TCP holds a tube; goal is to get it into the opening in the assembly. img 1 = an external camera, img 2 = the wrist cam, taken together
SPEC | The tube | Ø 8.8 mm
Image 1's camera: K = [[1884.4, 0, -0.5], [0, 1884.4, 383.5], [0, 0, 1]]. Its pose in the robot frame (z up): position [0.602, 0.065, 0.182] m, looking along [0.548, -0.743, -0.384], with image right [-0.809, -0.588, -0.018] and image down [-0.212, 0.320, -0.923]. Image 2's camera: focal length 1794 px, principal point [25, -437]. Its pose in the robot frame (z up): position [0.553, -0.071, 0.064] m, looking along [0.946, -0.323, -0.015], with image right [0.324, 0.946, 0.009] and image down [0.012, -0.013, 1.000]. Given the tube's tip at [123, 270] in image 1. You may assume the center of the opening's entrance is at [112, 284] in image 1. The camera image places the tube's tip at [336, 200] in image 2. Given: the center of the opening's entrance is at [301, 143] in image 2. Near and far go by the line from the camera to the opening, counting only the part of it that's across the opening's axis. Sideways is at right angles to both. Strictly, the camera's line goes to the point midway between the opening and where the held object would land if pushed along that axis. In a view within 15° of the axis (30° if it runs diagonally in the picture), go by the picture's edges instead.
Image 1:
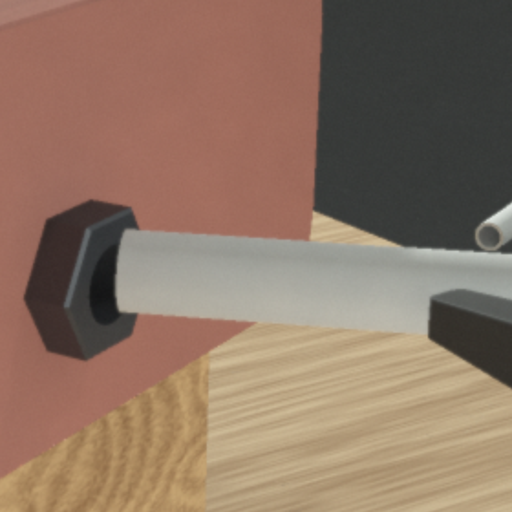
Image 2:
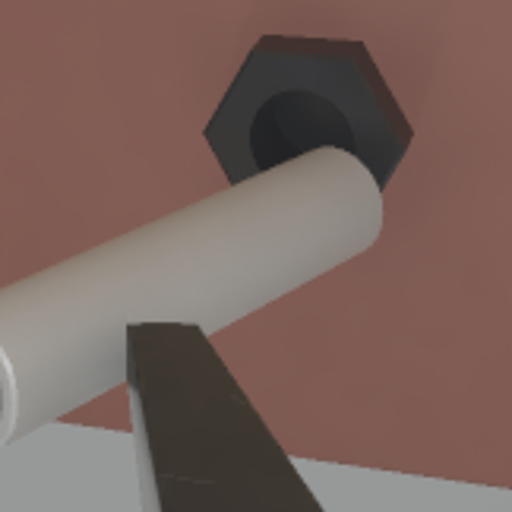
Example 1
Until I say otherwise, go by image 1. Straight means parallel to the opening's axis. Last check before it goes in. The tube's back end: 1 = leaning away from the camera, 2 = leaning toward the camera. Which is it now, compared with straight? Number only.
1

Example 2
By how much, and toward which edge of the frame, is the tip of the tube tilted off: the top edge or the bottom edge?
8° toward the bottom edge

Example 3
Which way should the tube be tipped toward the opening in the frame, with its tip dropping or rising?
rising

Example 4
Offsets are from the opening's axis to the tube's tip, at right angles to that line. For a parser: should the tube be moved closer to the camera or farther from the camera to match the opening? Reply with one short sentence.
It should be moved farther from the camera.

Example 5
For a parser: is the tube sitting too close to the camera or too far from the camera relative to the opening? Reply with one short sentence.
It is too close to the camera.
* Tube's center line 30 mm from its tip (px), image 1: [411, 290]
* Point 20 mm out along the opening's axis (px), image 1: [274, 319]
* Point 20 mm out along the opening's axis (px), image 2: [255, 220]
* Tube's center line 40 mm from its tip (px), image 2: [24, 354]
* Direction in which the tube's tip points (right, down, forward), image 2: [0.65, 0.01, 0.76]
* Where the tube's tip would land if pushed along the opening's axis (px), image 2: [343, 186]
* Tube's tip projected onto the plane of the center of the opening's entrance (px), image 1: [94, 264]

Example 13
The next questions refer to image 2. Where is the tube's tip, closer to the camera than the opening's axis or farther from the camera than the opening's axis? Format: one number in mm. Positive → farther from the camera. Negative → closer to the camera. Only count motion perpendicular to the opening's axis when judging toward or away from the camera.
1.3

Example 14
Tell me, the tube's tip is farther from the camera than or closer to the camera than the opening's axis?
Farther
